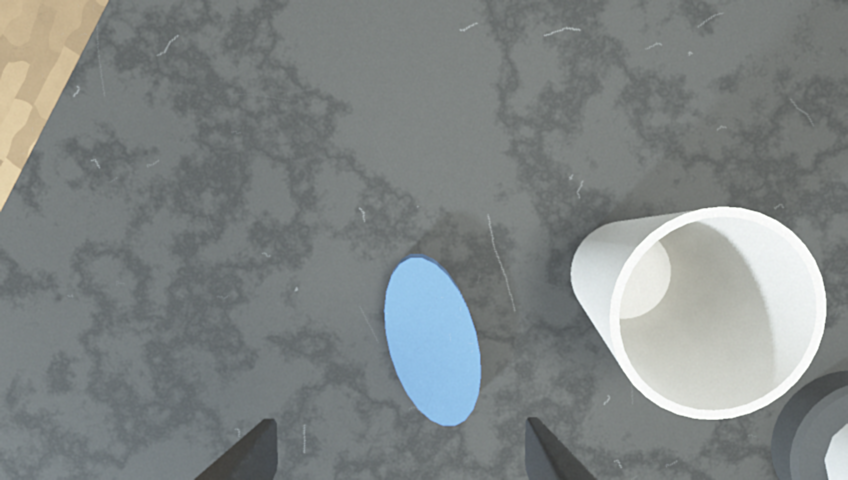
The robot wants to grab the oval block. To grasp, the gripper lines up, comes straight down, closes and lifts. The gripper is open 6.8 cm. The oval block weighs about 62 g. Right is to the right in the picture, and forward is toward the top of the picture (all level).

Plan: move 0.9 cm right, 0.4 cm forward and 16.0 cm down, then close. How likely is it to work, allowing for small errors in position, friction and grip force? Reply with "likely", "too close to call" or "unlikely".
likely
